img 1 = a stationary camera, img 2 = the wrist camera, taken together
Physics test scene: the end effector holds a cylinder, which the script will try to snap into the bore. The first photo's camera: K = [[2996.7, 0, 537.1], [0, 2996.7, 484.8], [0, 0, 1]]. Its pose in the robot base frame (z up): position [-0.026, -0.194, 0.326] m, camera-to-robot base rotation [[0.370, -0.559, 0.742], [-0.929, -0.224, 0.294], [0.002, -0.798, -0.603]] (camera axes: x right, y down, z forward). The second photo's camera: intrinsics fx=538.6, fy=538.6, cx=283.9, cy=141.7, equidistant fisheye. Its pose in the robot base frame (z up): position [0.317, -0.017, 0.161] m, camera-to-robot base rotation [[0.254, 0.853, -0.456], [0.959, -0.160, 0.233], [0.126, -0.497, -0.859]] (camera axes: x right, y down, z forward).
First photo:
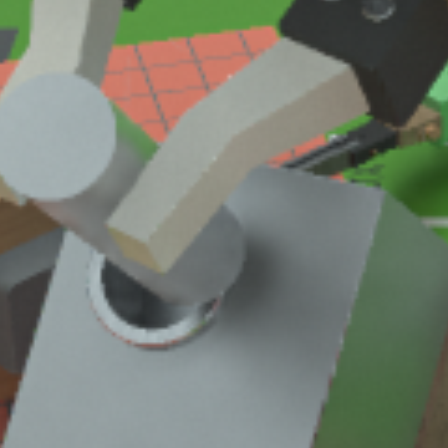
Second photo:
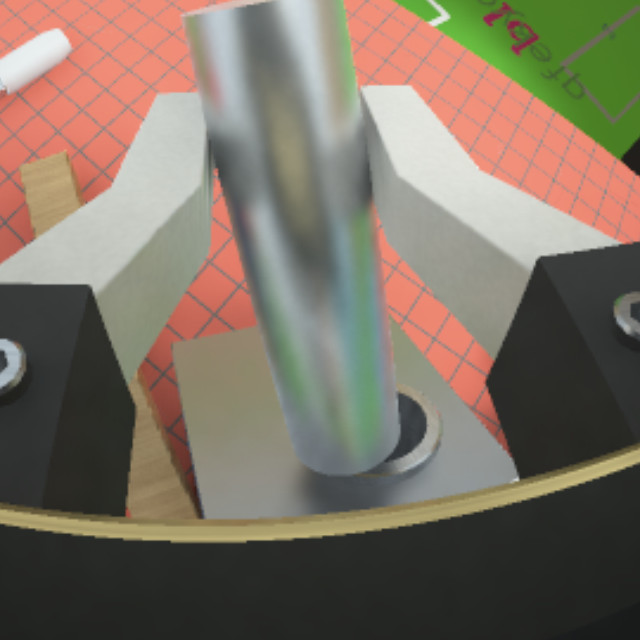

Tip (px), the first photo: (190, 250)
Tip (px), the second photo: (345, 433)

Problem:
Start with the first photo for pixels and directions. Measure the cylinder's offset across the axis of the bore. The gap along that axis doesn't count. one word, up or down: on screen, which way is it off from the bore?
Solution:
up
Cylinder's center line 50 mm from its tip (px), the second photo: (289, 148)
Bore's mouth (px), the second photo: (374, 423)
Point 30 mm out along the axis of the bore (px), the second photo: (373, 284)
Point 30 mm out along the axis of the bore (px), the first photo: (80, 223)
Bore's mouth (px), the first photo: (156, 272)

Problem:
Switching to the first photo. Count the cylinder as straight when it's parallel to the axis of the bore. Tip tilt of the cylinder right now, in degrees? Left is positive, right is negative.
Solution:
+5.7°
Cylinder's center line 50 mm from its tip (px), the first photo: (93, 169)
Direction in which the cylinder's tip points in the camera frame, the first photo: [0.16, 0.15, 0.98]
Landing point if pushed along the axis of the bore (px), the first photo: (200, 257)

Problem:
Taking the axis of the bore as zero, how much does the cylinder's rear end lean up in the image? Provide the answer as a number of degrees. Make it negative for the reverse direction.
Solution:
-1.5
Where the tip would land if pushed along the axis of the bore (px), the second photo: (346, 449)

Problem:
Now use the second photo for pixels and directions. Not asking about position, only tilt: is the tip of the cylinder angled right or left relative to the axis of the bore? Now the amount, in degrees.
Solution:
Right, 5.4°

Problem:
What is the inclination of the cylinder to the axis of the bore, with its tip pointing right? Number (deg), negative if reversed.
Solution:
+5.4
